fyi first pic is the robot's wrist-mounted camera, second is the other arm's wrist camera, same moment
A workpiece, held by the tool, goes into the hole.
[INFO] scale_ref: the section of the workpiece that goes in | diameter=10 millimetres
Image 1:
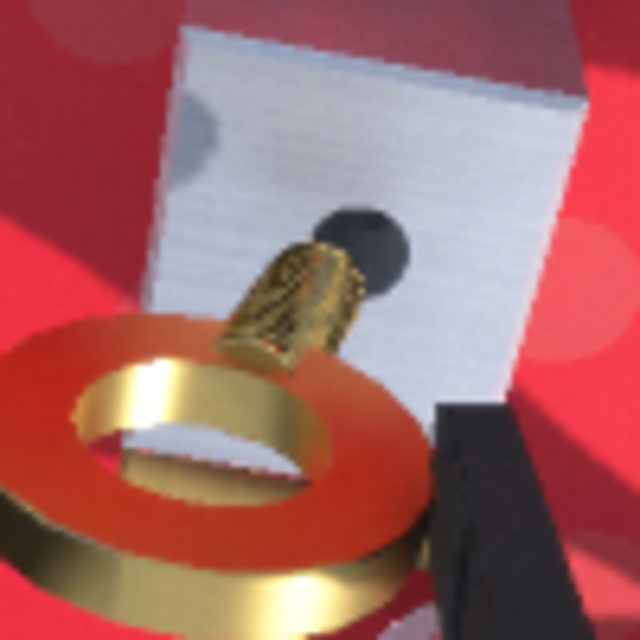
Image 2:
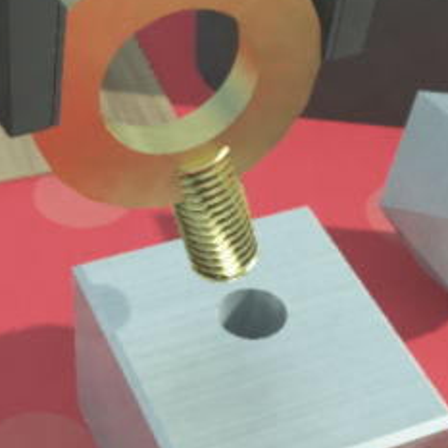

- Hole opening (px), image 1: [358, 254]
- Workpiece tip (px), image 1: [315, 287]
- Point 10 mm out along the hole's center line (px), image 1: [356, 302]
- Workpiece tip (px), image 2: [224, 258]
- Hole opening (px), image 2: [251, 313]
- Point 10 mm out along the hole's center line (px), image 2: [255, 263]
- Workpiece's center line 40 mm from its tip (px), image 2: [161, 34]
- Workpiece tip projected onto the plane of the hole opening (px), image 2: [221, 314]
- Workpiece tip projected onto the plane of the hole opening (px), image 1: [319, 234]
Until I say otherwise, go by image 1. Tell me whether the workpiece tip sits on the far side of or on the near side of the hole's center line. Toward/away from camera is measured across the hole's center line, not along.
Near side
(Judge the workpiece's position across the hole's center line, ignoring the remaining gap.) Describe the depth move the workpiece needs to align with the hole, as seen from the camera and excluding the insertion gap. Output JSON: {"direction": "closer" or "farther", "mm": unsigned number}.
{"direction": "farther", "mm": 1.9}
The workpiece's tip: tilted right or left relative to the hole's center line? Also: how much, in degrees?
Right, 13.4°
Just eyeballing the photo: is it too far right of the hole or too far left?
It's too far left.
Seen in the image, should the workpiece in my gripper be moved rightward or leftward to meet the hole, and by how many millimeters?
Rightward, 4.0 mm
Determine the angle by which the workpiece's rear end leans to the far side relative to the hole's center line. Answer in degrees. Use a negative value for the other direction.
-3.1
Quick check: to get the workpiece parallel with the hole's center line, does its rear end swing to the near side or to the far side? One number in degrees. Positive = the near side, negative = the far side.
-3.1
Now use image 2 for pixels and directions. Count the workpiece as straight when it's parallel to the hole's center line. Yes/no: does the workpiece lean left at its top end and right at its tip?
yes
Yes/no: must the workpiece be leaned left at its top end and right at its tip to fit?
no
